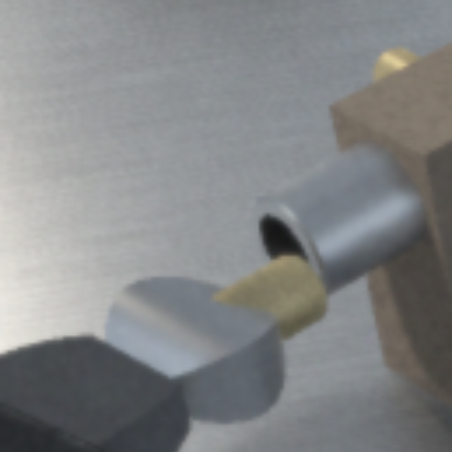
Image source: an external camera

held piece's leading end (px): (304, 286)
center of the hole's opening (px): (285, 251)
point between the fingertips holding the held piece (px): (51, 448)
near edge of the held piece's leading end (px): (320, 277)
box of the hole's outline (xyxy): [259, 214, 311, 287]
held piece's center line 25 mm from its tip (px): (92, 408)
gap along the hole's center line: 2.4 mm
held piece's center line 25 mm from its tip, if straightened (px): (84, 413)
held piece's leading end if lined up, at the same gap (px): (265, 262)
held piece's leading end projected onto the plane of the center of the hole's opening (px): (323, 275)
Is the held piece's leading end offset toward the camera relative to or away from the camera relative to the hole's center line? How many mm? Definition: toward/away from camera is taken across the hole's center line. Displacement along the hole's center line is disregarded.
toward, 4.7 mm
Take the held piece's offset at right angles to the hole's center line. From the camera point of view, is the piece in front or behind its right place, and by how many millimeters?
In front, 4.7 mm
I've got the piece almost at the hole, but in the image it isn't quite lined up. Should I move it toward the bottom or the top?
top
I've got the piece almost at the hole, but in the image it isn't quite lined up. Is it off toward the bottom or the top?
bottom
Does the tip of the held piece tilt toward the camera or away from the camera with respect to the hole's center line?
away
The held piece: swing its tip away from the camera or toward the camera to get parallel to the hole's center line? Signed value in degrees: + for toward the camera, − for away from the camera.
5
